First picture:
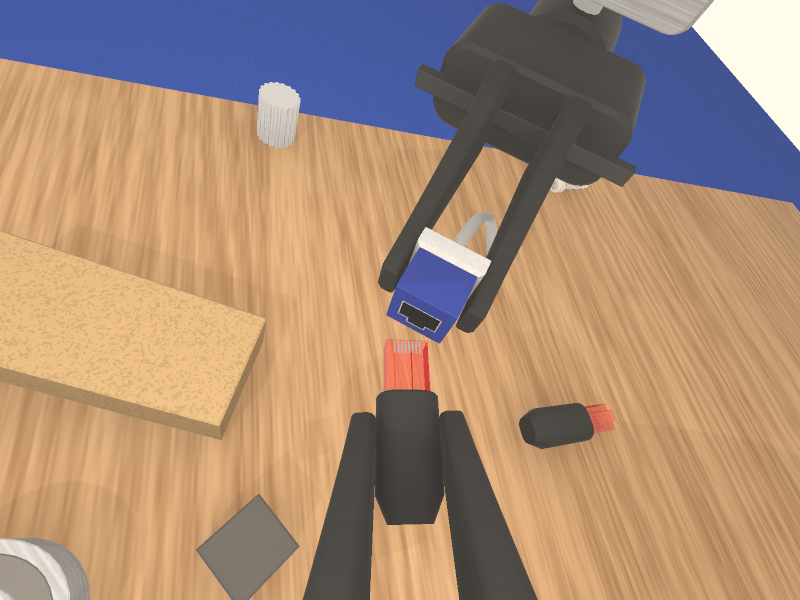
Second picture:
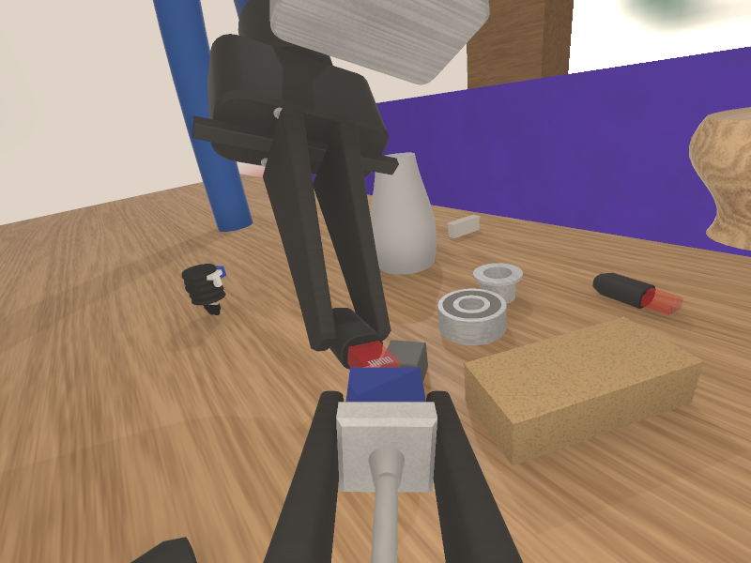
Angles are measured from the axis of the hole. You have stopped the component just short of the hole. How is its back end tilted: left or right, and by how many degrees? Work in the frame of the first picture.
Right, 28°

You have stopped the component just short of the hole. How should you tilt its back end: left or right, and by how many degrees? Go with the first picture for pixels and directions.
Left, 28°

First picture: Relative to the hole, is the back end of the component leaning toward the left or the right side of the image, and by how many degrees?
Toward the right side, 28 degrees
